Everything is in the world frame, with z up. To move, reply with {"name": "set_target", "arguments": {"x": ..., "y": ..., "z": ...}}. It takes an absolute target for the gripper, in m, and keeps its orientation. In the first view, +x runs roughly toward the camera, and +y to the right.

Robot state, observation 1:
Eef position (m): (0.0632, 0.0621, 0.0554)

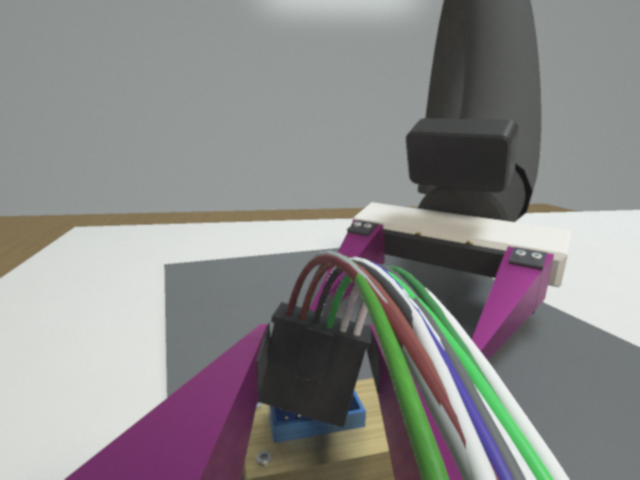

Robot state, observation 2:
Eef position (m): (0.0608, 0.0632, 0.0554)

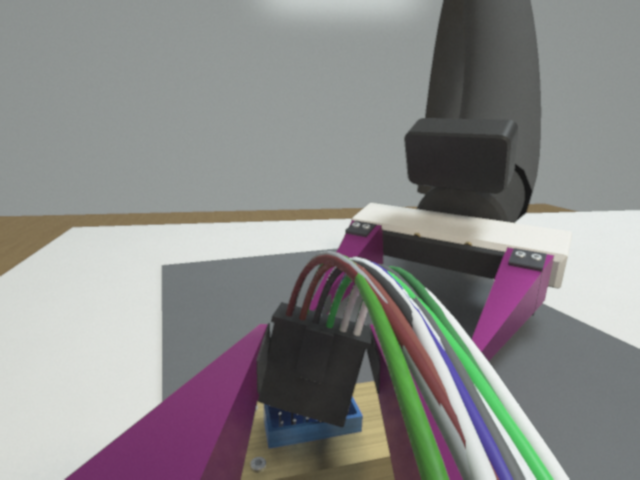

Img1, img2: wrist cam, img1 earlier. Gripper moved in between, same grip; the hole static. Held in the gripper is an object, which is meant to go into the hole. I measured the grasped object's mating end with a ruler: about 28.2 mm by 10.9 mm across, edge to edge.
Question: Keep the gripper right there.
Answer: {"name": "set_target", "arguments": {"x": 0.0608, "y": 0.0632, "z": 0.0554}}
